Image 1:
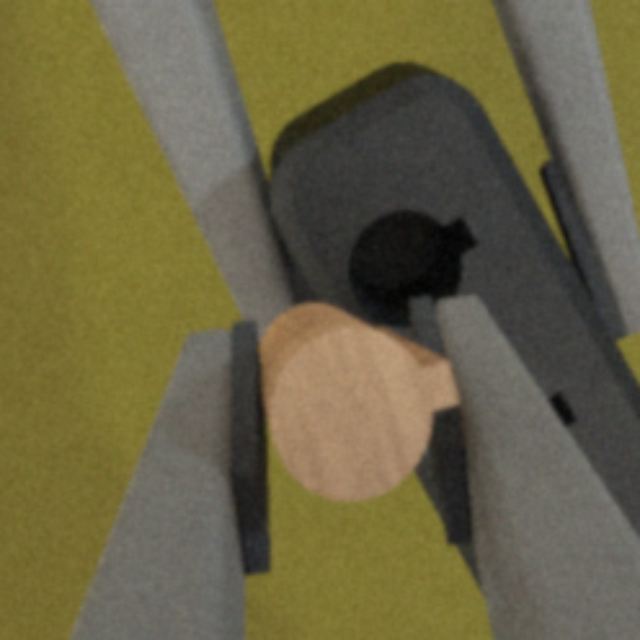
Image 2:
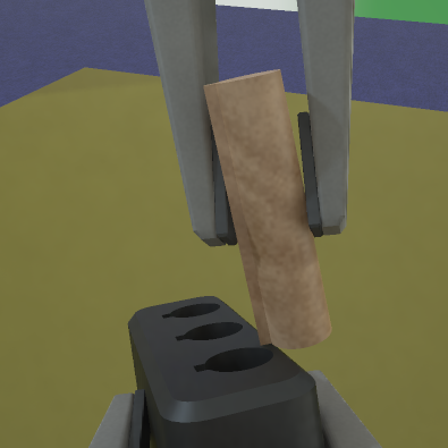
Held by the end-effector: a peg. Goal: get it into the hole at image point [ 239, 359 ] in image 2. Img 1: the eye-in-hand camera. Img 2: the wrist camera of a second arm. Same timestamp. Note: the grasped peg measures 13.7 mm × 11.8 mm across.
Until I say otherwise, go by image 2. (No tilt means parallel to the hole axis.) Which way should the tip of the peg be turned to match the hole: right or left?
Left
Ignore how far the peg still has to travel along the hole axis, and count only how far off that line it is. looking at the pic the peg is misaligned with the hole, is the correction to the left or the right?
to the left
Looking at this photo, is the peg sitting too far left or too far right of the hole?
It's sitting too far right.
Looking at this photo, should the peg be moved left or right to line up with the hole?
It should be moved left.
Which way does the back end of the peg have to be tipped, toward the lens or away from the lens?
Away from the lens
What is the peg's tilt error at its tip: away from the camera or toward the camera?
The tip is off by 9.2° away from the camera.
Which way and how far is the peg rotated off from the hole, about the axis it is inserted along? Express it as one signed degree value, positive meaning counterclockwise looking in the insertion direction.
-15.2°
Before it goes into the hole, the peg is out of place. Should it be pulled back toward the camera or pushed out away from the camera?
Pulled back
